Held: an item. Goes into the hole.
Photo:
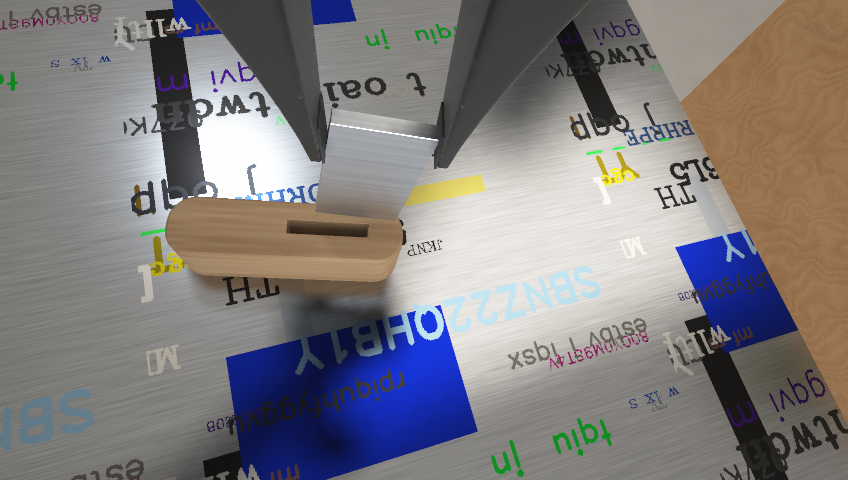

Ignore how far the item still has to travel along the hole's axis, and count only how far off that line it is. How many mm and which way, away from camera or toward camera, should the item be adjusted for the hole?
4.5 mm toward the camera.
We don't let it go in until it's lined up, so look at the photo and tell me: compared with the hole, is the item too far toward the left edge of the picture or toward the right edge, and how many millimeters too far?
Toward the right edge, 10.2 mm
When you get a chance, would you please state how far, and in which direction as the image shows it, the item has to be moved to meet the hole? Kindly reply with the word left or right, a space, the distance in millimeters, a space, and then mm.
left 10.2 mm
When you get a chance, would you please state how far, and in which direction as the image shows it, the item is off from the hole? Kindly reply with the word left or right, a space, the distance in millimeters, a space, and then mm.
right 10.2 mm
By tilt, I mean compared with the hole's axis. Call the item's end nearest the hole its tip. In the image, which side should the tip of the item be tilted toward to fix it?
Right
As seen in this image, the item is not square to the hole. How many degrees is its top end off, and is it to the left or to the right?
6 degrees, to the right
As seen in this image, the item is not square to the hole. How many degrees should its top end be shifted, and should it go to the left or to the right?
6 degrees, to the left
